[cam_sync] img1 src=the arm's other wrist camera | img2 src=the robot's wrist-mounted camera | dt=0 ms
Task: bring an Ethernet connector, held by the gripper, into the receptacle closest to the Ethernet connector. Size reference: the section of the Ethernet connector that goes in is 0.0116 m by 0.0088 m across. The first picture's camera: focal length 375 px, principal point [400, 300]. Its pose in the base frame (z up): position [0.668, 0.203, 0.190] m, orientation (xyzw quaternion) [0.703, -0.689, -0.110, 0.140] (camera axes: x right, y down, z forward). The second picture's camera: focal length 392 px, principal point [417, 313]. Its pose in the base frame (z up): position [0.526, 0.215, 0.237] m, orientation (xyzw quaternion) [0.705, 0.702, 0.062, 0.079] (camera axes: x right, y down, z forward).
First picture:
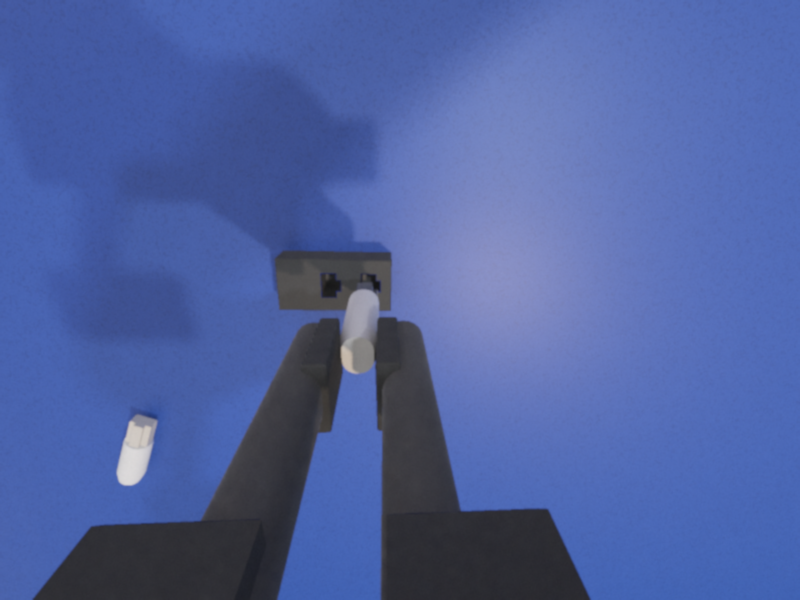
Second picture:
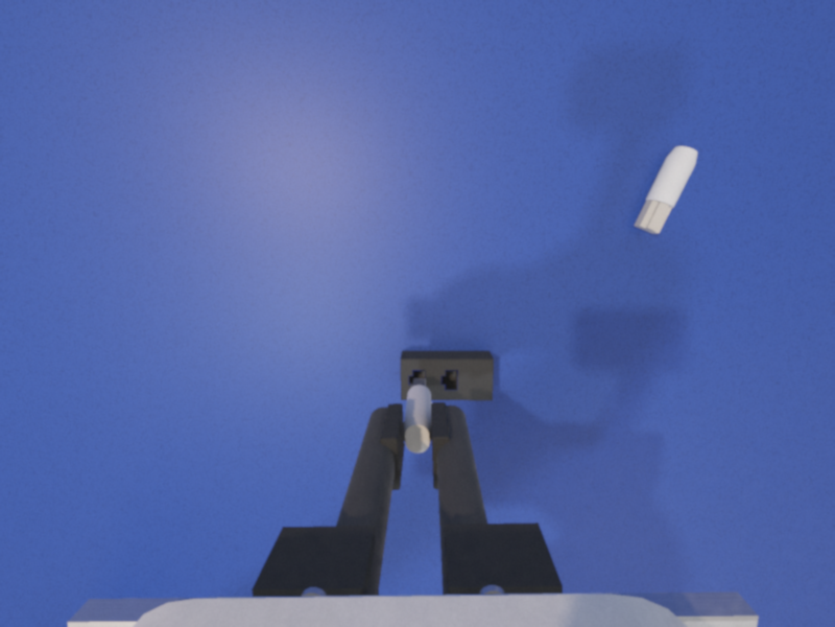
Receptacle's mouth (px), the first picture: [368, 286]
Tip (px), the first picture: [365, 294]
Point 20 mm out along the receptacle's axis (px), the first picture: [366, 300]
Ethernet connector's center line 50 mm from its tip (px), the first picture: [359, 346]
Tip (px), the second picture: [420, 388]
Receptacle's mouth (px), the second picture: [418, 380]
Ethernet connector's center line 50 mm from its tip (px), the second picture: [417, 431]
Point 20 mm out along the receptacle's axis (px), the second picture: [418, 393]
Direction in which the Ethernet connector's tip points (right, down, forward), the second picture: [0.03, -0.19, 0.98]
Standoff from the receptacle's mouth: 12.0 mm
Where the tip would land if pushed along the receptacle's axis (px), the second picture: [420, 380]
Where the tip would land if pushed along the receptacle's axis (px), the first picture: [366, 286]
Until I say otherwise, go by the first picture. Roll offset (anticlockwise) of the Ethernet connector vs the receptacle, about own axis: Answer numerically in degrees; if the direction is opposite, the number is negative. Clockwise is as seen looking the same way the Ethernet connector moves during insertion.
2
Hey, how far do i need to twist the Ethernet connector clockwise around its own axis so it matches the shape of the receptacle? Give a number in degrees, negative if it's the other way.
2
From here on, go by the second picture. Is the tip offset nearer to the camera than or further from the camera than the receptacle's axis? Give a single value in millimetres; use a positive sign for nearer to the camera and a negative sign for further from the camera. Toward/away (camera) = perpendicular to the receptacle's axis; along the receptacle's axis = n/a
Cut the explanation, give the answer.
0.1
